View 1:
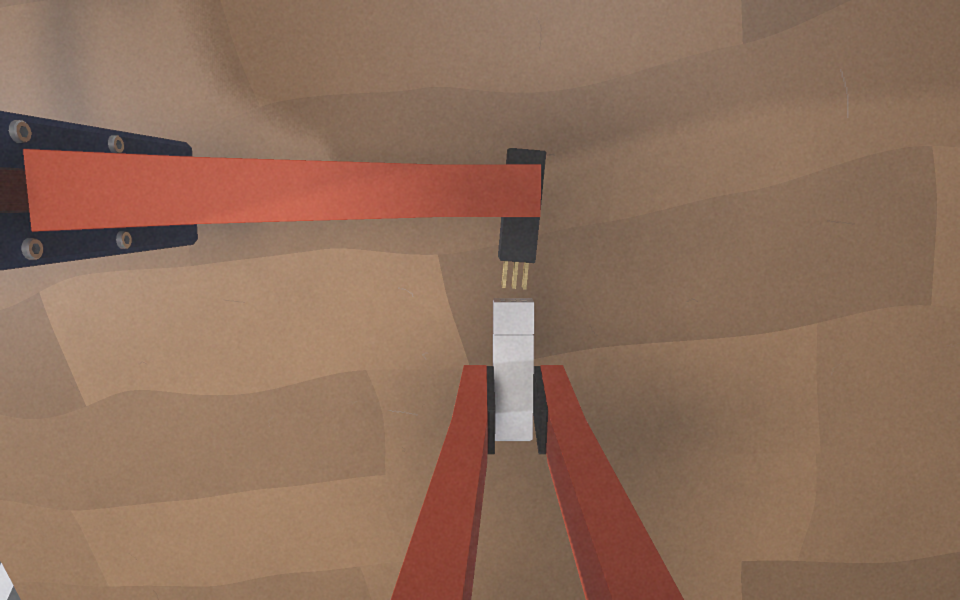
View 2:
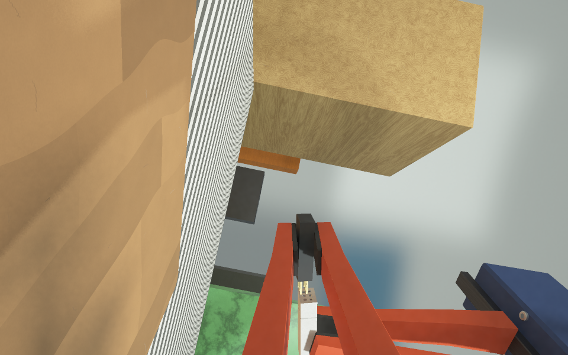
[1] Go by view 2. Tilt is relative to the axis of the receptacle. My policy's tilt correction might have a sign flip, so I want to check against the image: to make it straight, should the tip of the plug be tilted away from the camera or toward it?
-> The tip should be tilted away from the camera.

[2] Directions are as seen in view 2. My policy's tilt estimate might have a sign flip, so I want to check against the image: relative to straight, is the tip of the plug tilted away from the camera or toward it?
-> The tip is tilted toward the camera.

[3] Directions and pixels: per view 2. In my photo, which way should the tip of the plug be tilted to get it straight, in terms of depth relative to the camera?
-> Away from the camera

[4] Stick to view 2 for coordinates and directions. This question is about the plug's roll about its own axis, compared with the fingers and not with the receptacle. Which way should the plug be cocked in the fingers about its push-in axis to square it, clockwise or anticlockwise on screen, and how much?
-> clockwise, 7.5°

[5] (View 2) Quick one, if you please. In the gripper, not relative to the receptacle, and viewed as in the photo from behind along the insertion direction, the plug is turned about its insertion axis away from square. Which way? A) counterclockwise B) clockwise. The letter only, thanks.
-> A

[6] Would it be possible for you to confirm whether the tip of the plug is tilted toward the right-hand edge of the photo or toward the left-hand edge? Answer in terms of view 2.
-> It is tilted toward the left-hand edge.

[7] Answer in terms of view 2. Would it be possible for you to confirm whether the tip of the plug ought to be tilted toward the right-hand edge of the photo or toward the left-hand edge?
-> It ought to be tilted toward the right-hand edge.

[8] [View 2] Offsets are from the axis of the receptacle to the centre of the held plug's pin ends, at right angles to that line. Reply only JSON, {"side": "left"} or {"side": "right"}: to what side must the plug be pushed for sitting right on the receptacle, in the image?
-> {"side": "right"}

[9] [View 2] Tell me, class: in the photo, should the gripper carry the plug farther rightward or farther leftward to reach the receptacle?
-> It should carry it farther rightward.
